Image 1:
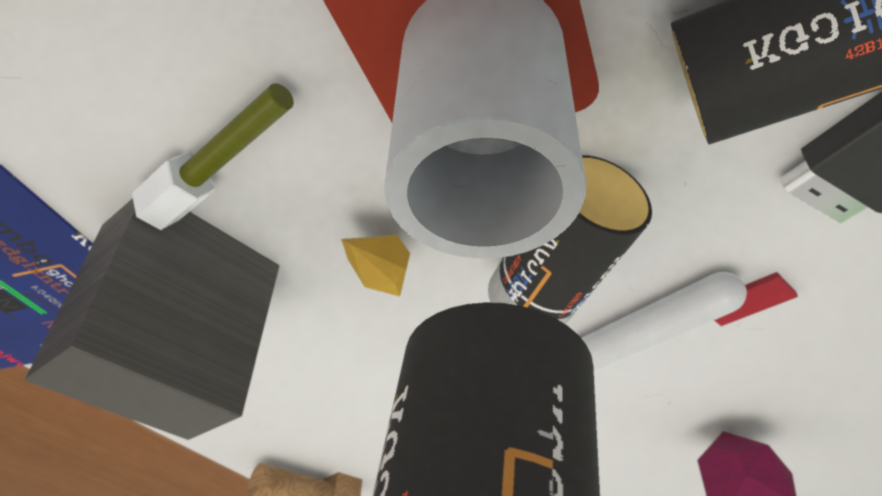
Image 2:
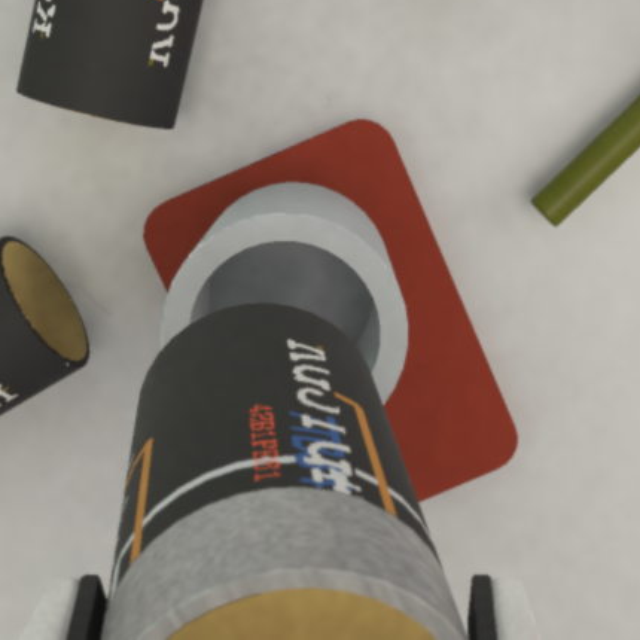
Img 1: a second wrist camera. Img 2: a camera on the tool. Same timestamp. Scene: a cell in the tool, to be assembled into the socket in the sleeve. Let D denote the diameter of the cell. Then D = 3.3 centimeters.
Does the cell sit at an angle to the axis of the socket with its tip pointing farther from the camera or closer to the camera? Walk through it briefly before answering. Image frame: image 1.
Tip at (497, 364)
20 mm back along its center line: (488, 469)
If it were straight, that would be at (500, 478)
The difference has a component of 6.7 px closer to the camera
At about 2.34 px/mm, that's 6.7 / 2.34 = 2.9 mm
Its rear end leans asin(2.9 / 20) = 8° that way, so its tip points farther from the camera
So: farther
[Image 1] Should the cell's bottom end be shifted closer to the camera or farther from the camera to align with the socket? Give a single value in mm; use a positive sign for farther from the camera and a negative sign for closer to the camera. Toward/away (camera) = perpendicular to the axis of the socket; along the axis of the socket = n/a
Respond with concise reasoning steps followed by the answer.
Image 1: tip at (497, 364), socket at (484, 197)
Image 2: tip at (259, 414), socket at (284, 335)
Let g be the gap along the axis, d the offset away from image 1's camera, and s the offset to the right in image 1
s ≈ 2.0 mm
In image 1 it looks 29.5 mm out along the axis: 0.72 g + 0.69 d - 0.01 s = 29.5
In image 2 it looks 11.3 mm out along the axis: 0.25 g - 0.93 d + 0.26 s = 11.3
Solving: g = 41.4 mm, d = -0.5 mm
So: 0.5
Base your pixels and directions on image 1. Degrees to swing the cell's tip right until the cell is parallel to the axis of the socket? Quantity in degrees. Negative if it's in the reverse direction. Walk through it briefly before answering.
Tip at (497, 364)
20 mm back along its center line: (488, 469)
If it were straight, that would be at (500, 478)
The difference has a component of 11.8 px left
At about 6.47 px/mm, that's 11.8 / 6.47 = 1.8 mm
Its rear end leans asin(1.8 / 20) = 5° that way, so its tip points right
So: -5
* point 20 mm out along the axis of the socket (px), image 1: (485, 269)
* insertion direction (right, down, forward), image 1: [0.03, -0.77, 0.64]
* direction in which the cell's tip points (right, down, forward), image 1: [0.13, -0.67, 0.73]
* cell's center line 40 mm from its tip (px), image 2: (276, 590)
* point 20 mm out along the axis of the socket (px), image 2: (279, 366)
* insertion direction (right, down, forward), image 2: [-0.04, -0.15, 0.99]
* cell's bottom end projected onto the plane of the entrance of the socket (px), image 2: (274, 339)
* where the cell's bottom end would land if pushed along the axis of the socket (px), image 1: (493, 195)
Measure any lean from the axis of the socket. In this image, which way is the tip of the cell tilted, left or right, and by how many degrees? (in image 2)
Left, 6 degrees
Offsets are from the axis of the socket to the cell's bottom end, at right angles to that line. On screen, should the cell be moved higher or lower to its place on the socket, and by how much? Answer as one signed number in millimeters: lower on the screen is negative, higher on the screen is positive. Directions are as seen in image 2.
+0.7 mm
